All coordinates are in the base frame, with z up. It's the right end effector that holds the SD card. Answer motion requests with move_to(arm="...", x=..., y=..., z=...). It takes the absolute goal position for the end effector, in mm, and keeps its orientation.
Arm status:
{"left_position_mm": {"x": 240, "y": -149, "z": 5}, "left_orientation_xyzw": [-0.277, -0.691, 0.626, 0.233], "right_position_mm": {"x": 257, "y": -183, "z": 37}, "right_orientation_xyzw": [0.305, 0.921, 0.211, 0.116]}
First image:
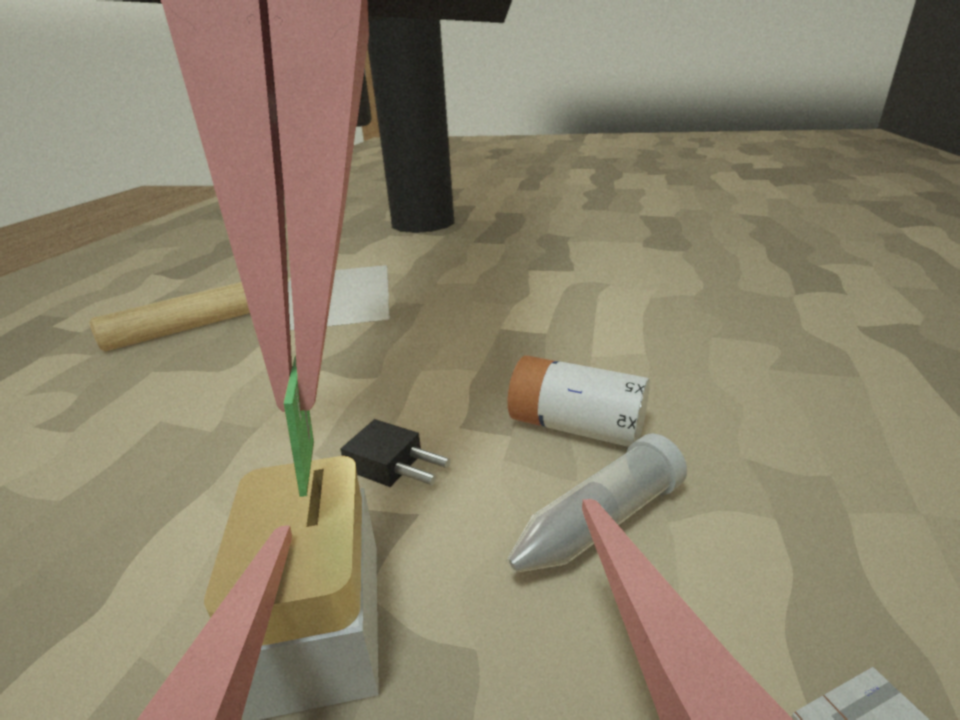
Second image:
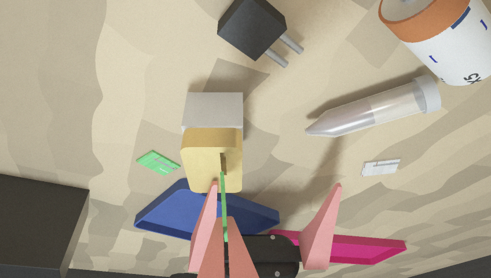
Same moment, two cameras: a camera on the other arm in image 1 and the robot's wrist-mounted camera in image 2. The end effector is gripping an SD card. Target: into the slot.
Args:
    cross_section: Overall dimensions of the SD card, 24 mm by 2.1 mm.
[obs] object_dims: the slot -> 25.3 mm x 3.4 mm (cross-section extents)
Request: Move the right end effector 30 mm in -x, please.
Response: move_to(arm="right", x=227, y=-183, z=37)
